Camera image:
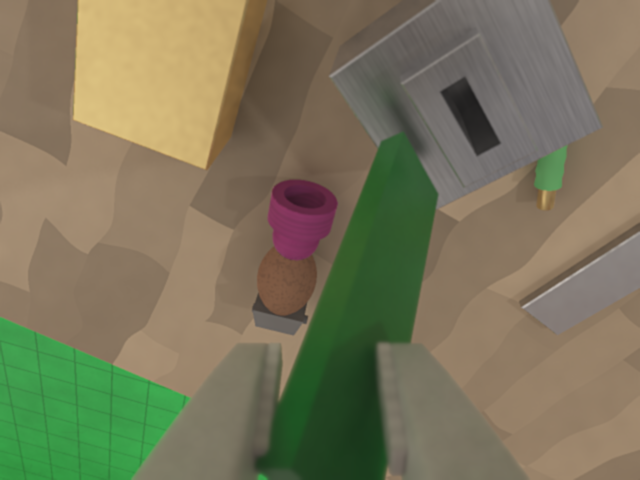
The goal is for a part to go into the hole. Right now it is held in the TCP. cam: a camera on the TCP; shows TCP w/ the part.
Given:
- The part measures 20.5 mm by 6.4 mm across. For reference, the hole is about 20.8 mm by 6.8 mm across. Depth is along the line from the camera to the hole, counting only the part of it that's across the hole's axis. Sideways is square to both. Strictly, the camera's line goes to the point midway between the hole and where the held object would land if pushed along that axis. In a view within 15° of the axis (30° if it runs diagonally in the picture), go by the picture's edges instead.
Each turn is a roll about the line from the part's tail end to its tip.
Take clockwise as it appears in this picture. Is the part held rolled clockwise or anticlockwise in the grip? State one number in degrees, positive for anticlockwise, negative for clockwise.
33
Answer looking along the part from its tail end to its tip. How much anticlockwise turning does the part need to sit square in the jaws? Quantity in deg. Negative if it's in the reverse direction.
-33
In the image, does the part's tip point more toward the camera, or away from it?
Away
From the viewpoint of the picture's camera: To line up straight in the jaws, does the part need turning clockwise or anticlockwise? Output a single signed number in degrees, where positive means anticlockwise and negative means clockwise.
-33
